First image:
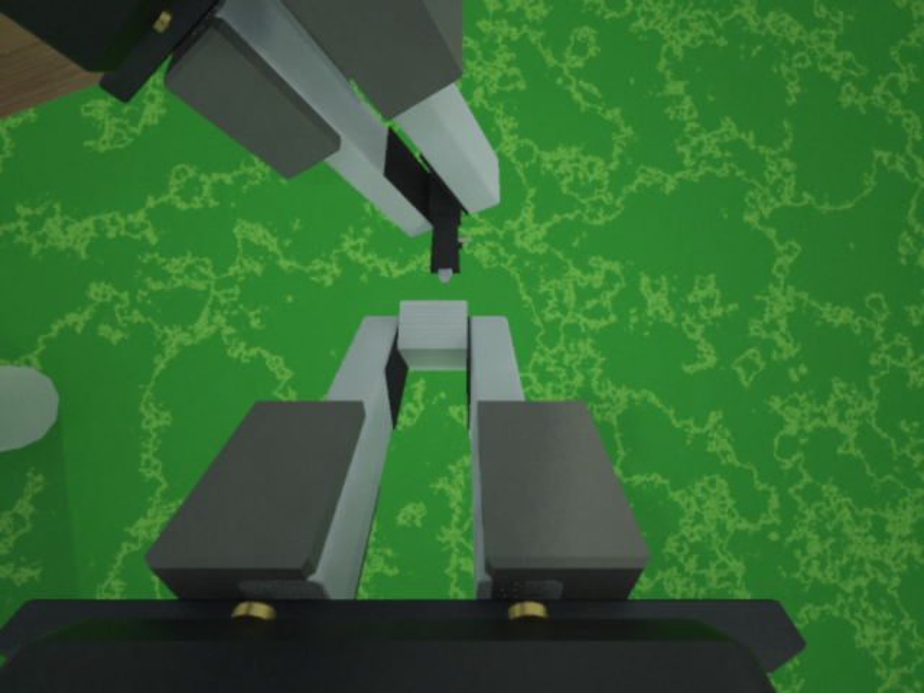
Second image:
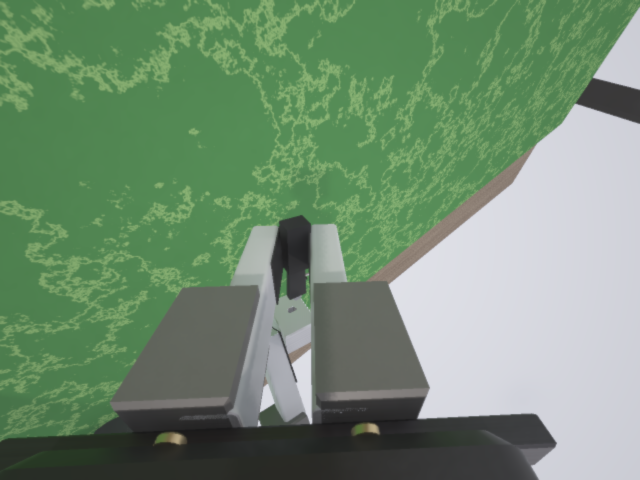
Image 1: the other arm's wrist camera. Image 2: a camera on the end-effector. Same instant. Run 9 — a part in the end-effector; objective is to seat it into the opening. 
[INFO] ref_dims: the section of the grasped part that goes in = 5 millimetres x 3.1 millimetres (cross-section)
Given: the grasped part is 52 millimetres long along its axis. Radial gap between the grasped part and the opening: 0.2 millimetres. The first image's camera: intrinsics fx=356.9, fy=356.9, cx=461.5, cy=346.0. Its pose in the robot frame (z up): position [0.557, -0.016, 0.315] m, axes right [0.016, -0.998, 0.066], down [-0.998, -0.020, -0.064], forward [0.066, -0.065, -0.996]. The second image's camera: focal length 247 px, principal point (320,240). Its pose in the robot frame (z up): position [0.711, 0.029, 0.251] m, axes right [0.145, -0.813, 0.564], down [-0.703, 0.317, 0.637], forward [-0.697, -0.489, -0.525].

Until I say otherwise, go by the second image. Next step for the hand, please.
Swing the part's rear end 3° away from the camera, pivoting on its tip. Move the part 3.2 mm left and 2.8 mm away from the camera. Then slide it straight in.
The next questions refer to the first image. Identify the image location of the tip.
(445,283)
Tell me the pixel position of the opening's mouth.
(440,317)
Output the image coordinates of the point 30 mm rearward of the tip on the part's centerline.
(445,207)
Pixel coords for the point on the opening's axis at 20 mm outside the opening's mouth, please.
(441,267)
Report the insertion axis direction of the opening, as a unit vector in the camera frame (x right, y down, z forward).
[0.00, 0.96, -0.29]
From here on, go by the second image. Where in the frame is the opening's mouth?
(291,309)
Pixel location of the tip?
(296,299)
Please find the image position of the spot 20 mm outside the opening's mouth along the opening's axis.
(290,285)
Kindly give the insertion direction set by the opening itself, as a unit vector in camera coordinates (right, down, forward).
[-0.01, 0.83, 0.56]
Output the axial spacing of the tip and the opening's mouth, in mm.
11.6 mm
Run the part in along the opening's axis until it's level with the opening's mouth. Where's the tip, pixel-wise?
(297,312)
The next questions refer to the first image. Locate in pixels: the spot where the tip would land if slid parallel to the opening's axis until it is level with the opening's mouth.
(444,313)
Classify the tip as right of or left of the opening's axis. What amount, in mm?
Right, 1.5 mm
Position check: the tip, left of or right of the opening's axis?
Right
